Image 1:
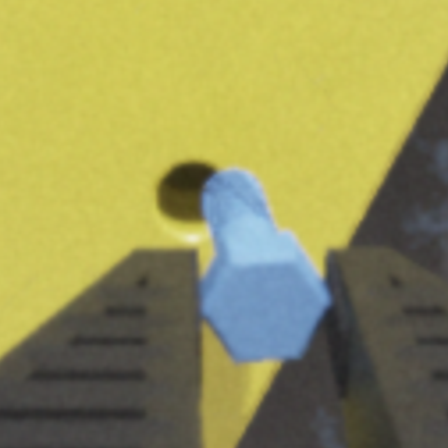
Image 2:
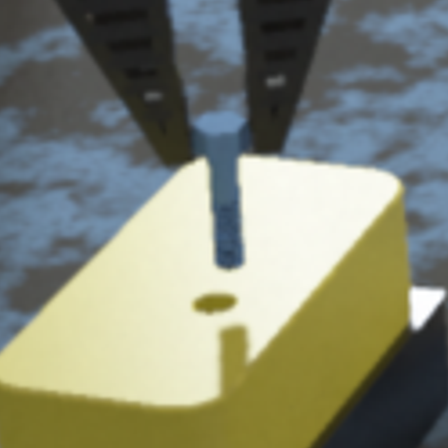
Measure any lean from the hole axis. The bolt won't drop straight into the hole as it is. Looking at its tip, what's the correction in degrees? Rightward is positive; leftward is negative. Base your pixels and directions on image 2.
+2°
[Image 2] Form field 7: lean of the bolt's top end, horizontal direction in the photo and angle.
Right, 2°
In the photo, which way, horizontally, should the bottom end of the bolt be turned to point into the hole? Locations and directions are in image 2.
Right
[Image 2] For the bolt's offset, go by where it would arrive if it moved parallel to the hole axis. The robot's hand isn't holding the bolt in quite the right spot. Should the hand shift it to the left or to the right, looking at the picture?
It should shift it to the left.
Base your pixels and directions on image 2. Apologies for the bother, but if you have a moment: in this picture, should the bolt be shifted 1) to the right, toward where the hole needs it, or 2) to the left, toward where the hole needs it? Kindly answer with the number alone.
2
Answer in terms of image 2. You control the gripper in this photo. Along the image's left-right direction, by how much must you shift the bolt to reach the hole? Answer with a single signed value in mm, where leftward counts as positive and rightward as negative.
+3.5 mm
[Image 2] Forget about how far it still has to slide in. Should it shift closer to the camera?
Yes
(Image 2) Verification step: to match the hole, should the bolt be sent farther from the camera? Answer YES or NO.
NO
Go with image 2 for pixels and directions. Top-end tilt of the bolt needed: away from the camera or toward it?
The top end needs tilting 2° away from the camera.
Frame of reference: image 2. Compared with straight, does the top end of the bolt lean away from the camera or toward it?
toward
